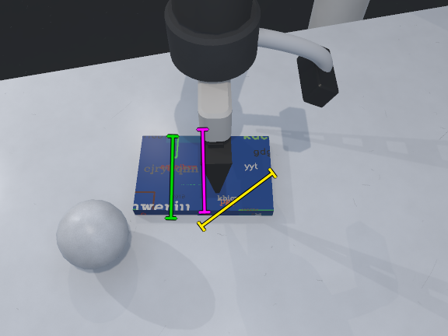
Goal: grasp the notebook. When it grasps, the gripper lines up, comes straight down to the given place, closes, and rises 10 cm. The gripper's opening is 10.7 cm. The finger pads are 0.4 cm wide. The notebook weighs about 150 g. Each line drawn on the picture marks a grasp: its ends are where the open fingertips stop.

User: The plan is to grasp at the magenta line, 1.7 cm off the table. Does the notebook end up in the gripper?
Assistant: No
